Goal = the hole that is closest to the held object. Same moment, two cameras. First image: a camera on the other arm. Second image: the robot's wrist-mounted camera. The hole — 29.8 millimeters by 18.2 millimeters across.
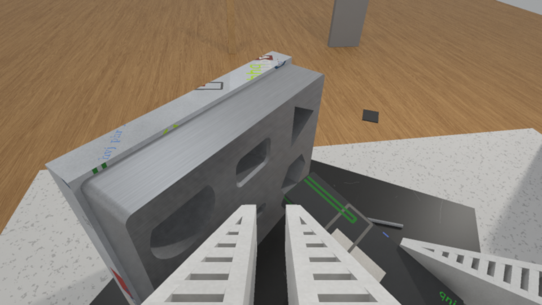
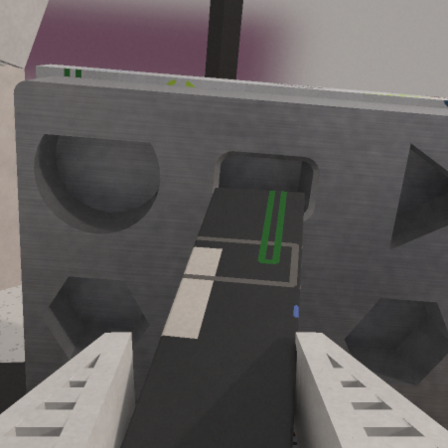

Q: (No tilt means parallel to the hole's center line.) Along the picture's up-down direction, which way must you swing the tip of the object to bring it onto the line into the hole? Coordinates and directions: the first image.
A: Downward
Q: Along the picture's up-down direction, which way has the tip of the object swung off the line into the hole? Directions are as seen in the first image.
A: Upward
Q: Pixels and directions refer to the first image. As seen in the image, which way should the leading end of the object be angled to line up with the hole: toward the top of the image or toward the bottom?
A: bottom
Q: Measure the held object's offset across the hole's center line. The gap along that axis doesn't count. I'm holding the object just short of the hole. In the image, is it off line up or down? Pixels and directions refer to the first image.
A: down
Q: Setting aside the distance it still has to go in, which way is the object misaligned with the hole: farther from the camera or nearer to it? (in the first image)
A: Nearer
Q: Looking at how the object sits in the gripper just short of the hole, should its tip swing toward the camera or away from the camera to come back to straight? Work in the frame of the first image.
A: Its tip should swing 4° away from the camera.
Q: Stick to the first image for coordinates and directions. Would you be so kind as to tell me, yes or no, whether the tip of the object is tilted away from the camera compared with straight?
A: No
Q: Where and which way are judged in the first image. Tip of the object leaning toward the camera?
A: Yes
